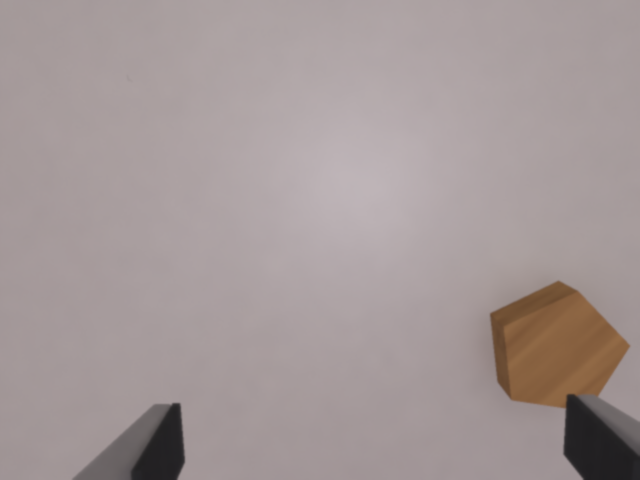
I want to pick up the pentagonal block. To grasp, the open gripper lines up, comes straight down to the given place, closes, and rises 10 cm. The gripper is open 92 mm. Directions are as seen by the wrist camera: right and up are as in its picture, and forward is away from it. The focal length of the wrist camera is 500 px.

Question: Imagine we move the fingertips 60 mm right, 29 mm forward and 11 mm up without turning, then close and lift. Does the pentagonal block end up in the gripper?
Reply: Yes
